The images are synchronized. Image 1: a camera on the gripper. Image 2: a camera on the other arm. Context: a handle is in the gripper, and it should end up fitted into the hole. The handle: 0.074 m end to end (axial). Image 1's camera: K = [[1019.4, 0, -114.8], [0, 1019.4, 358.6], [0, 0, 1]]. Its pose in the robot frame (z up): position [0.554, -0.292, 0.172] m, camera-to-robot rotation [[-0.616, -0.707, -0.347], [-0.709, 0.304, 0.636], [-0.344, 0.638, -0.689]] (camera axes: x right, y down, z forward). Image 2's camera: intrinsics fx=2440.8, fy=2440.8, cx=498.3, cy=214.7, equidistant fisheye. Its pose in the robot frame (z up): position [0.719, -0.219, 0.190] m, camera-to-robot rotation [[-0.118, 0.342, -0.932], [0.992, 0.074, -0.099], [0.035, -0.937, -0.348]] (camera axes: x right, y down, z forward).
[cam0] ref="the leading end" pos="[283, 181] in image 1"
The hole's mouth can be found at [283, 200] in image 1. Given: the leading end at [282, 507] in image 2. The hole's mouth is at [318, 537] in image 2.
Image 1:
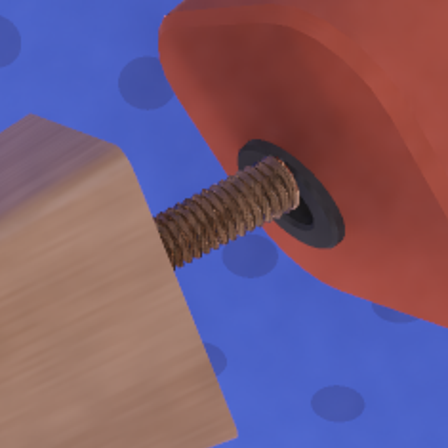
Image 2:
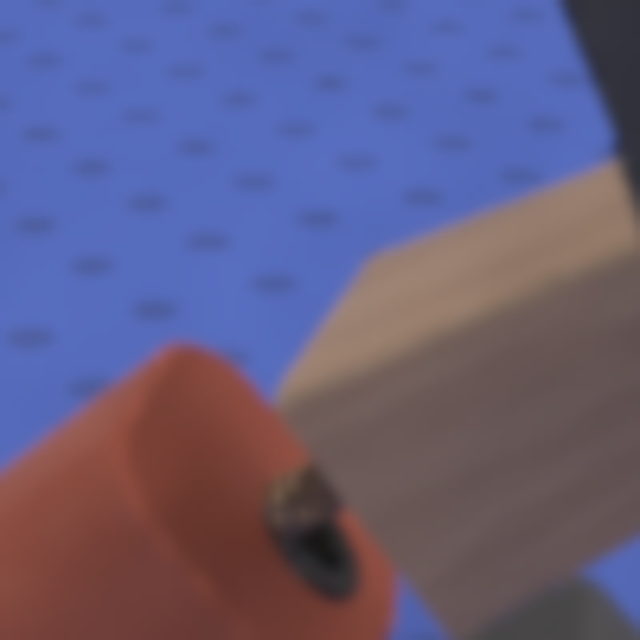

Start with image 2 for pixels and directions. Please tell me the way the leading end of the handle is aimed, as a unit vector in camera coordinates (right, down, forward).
[-0.78, 0.41, 0.47]
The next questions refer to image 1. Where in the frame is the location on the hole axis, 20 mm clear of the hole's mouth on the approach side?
[136, 324]
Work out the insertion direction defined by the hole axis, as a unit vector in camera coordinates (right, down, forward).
[0.76, -0.65, -0.03]
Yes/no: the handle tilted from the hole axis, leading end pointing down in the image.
yes
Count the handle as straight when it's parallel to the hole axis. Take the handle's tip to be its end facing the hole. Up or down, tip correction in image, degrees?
Up 13°
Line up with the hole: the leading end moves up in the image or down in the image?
down
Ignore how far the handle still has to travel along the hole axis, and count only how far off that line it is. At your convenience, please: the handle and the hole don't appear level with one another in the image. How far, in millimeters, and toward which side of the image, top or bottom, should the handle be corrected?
Toward the bottom, 1 mm
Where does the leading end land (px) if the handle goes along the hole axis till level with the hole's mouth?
[295, 171]
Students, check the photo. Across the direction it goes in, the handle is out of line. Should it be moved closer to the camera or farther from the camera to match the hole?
Farther
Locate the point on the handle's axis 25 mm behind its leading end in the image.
[54, 300]
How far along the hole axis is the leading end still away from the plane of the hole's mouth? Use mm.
2 mm
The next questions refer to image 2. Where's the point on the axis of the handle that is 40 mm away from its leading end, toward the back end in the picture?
[607, 351]
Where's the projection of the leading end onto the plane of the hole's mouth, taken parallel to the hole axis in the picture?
[271, 515]
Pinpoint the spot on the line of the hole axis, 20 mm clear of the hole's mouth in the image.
[470, 432]
